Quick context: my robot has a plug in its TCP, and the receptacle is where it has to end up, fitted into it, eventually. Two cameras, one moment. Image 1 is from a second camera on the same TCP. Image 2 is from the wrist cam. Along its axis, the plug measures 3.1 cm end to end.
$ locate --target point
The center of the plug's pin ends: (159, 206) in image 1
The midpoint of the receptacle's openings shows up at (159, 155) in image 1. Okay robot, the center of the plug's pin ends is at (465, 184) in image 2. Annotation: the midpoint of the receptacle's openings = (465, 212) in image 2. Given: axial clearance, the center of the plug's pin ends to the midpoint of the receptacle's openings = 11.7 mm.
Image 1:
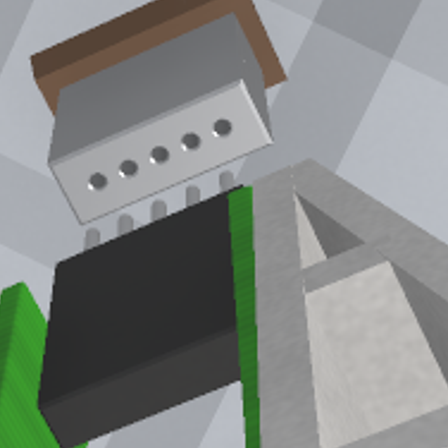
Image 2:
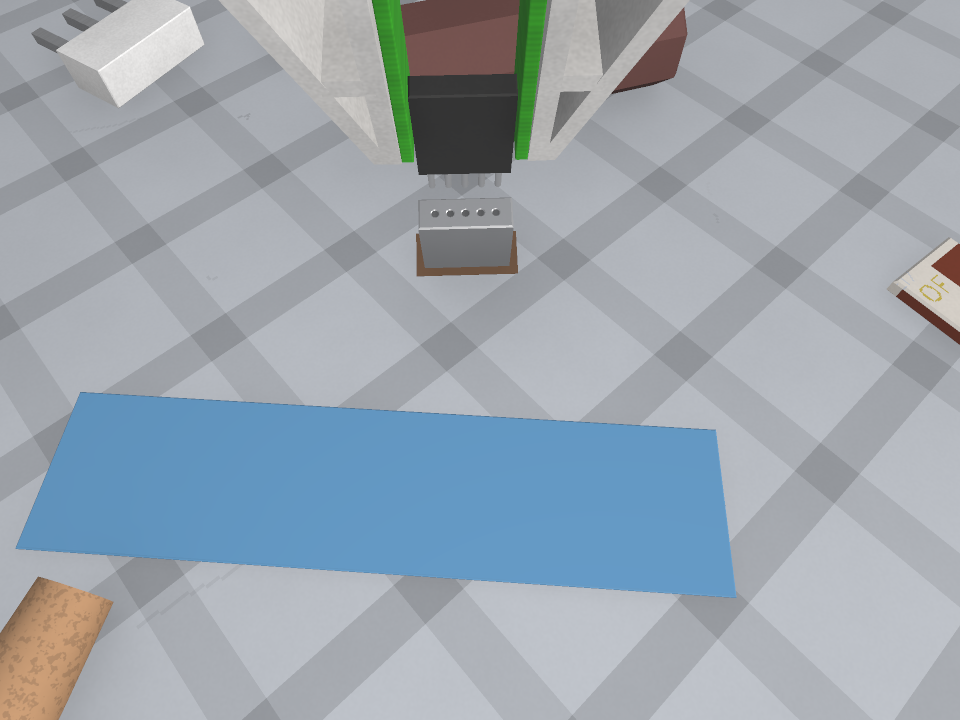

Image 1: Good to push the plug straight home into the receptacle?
Yes. It's lined up and straight, so guide it straight in.
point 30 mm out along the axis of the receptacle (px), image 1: (157, 302)
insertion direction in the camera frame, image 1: [0.03, -0.33, 0.94]
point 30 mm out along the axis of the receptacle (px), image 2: (463, 131)
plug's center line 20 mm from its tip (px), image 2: (463, 126)
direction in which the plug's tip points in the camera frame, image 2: [-0.01, 0.29, 0.96]
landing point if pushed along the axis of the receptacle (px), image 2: (465, 212)
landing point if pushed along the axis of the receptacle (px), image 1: (160, 155)
